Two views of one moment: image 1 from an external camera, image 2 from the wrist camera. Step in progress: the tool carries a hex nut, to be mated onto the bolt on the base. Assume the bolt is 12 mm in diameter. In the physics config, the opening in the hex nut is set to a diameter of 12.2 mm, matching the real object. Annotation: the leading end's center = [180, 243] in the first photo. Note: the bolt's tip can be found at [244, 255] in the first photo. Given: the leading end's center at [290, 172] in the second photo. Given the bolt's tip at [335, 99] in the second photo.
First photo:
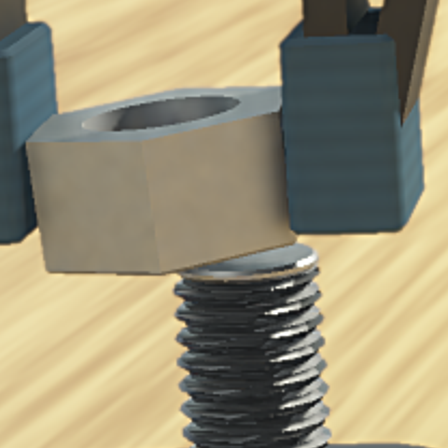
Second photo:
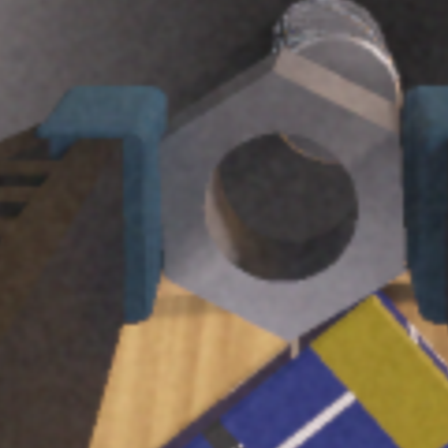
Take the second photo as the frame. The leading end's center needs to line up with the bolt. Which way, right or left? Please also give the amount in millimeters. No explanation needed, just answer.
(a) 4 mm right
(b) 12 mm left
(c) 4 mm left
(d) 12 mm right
a
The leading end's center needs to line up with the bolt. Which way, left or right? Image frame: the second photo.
right
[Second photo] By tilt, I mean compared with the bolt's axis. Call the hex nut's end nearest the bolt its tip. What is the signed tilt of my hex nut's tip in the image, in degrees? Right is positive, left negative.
4°
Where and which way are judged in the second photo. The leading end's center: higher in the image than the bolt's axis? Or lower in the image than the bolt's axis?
lower
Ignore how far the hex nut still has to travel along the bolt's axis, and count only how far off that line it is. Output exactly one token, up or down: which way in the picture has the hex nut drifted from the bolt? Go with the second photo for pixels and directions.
down
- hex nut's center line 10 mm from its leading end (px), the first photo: [161, 115]
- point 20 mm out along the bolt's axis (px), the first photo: [227, 2]
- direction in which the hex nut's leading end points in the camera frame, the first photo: [0.14, 0.98, 0.11]
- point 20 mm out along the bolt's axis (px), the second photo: [345, 159]
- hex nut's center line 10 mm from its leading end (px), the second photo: [281, 207]
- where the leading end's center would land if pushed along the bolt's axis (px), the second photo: [290, 165]
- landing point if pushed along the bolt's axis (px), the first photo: [182, 274]
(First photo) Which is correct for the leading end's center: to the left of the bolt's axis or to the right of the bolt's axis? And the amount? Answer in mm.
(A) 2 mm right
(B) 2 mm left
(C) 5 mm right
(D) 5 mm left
D
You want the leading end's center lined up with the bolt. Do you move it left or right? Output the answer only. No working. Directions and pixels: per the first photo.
right
